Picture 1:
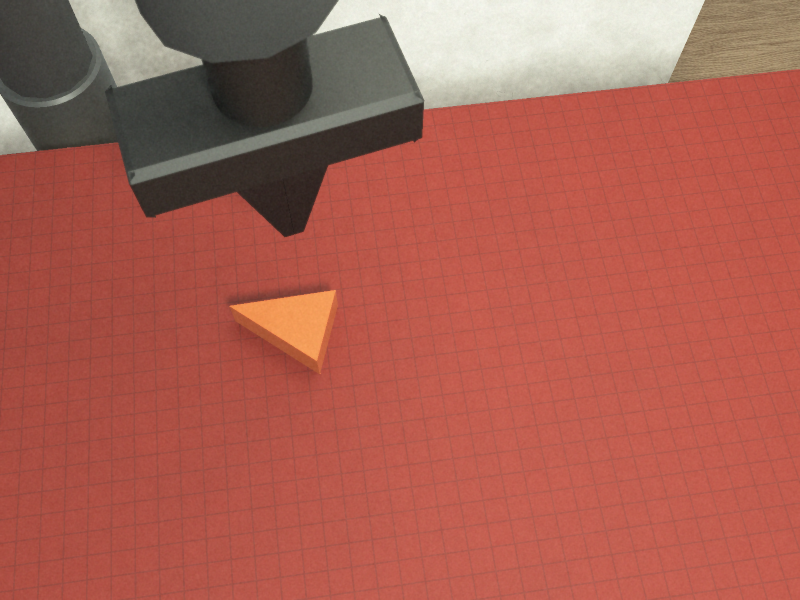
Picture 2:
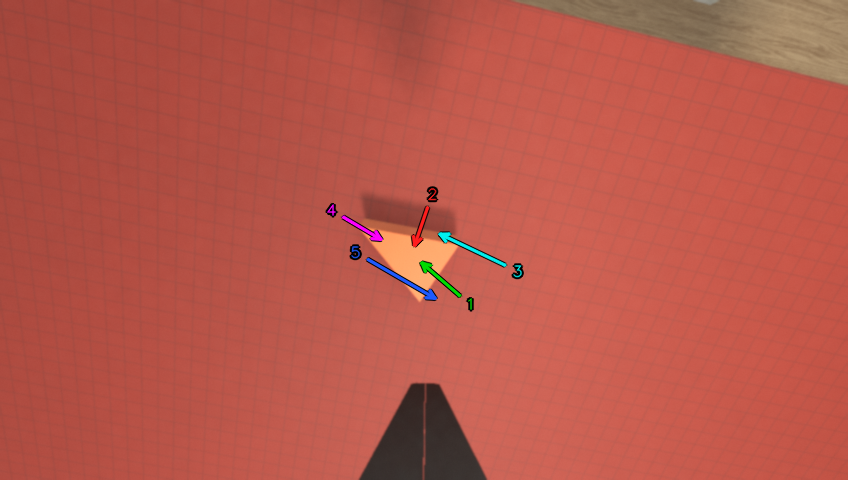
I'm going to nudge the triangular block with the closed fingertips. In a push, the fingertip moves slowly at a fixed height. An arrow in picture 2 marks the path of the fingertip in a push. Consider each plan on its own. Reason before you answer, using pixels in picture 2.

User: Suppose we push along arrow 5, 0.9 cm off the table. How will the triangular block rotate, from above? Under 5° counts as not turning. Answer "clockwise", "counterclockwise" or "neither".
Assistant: Center of mass: (413, 253)
Path: (368, 259) to (434, 298)
Looking along the push, its line passes 2.6 cm right of the center of mass.
Pushing on the right turns it counterclockwise.
Answer: counterclockwise

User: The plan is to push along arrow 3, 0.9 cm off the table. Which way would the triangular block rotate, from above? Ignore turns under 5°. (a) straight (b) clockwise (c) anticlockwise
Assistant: Center of mass: (413, 253)
Path: (504, 265) to (440, 234)
Looking along the push, its line passes 2.3 cm right of the center of mass.
Pushing on the right turns it counterclockwise.
Answer: c
